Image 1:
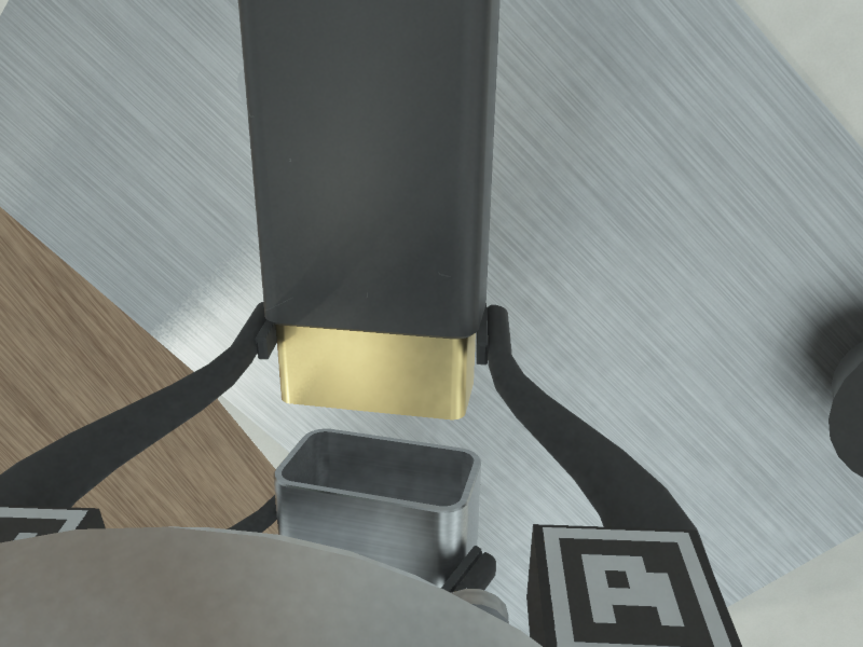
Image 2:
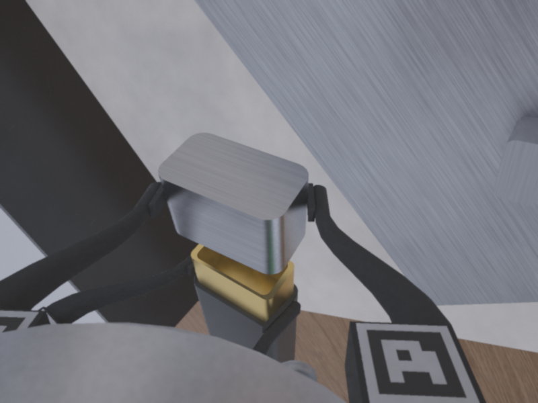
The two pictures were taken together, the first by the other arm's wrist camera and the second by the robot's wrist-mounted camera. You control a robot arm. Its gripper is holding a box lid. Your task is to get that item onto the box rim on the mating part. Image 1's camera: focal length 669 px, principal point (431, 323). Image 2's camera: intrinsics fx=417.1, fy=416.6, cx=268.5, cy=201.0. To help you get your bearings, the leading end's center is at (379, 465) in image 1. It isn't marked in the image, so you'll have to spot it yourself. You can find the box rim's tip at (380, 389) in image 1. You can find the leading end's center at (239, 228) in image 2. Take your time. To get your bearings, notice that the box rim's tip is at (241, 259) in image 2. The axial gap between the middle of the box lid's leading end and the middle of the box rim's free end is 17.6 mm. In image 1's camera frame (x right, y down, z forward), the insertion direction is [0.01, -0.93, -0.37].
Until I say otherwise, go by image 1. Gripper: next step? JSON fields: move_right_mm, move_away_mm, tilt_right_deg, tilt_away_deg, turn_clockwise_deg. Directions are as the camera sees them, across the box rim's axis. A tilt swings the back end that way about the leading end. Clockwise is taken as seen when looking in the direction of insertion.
{"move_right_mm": 0.4, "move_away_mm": -0.5, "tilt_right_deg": 0, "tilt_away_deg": 0, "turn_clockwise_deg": 4}
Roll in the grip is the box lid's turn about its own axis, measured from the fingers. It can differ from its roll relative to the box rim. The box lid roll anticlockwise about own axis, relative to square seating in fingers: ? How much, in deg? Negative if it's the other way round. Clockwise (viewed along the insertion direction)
-26
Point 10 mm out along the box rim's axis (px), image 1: (380, 434)
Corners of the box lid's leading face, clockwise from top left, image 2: (208, 185), (310, 226), (277, 280), (169, 230)
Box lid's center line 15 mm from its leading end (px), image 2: (235, 196)
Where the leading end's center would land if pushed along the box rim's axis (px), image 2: (243, 259)
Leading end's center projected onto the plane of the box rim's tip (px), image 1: (378, 388)
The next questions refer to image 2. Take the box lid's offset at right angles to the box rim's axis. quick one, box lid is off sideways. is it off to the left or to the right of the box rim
to the right
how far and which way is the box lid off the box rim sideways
0.6 mm right
